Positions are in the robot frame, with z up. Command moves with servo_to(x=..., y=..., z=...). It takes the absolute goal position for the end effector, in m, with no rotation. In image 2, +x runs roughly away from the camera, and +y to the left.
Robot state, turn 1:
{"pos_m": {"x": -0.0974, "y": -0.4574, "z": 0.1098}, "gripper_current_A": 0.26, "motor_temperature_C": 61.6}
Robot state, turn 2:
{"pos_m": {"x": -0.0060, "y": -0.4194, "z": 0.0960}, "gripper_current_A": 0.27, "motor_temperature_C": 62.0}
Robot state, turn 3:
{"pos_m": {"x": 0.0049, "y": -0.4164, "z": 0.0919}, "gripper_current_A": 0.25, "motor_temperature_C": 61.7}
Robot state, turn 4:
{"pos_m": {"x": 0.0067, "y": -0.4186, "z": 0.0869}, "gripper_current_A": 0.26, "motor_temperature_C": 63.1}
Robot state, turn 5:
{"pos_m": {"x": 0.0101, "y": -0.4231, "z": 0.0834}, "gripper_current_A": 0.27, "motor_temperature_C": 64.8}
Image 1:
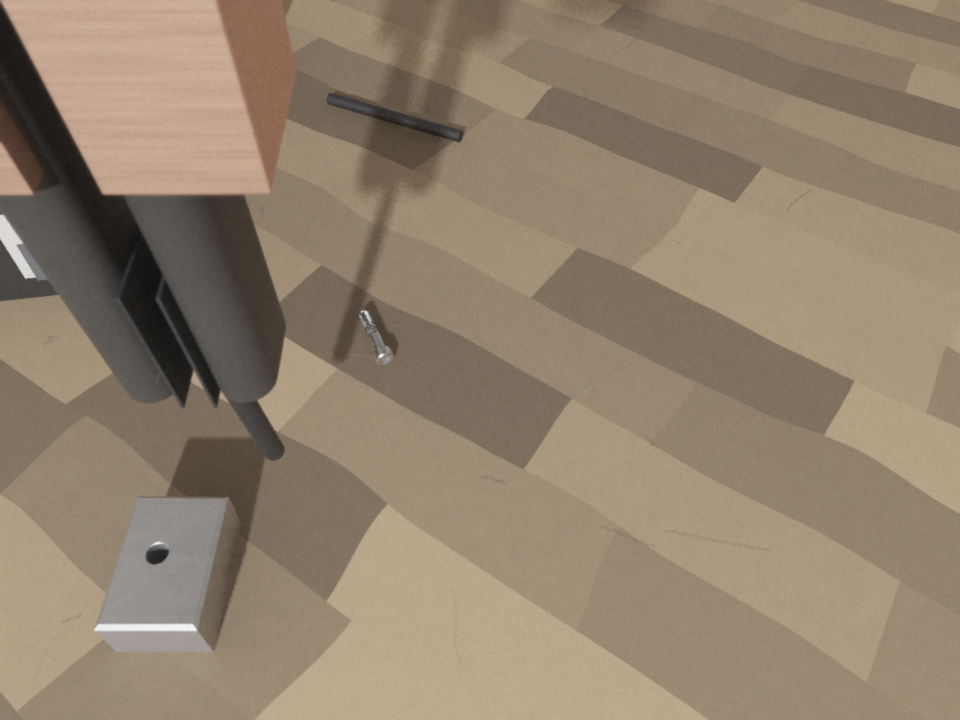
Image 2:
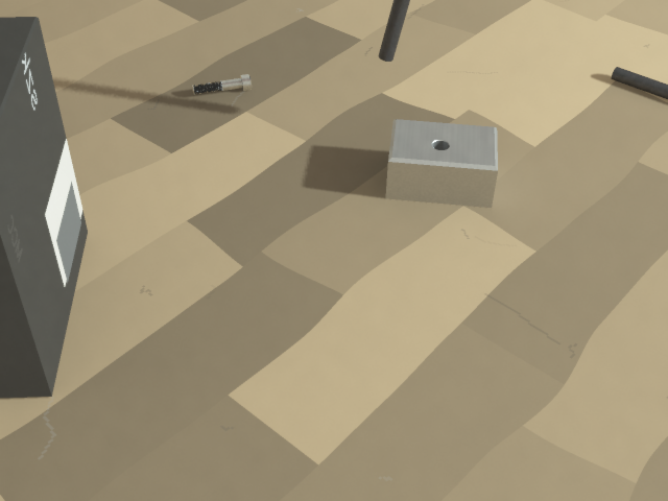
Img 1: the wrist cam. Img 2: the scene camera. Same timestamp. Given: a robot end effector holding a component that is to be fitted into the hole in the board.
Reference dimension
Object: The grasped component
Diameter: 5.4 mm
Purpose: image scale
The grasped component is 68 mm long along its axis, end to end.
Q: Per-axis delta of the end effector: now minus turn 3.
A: {"x": 0.0052, "y": -0.0067, "z": -0.0085}
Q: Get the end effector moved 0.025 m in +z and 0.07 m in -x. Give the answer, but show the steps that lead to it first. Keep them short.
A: Now at {"x": 0.0101, "y": -0.4231, "z": 0.0834}
Move by {"x": -0.0700, "y": 0.0000, "z": 0.0250}
x: 0.0101 - 0.0700 = -0.0599
y: -0.4231 + 0.0000 = -0.4231
z: 0.0834 + 0.0250 = 0.1084
Answer: servo_to(x=-0.0599, y=-0.4231, z=0.1084)
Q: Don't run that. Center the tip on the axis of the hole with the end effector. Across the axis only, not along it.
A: servo_to(x=-0.0188, y=-0.4446, z=0.0834)
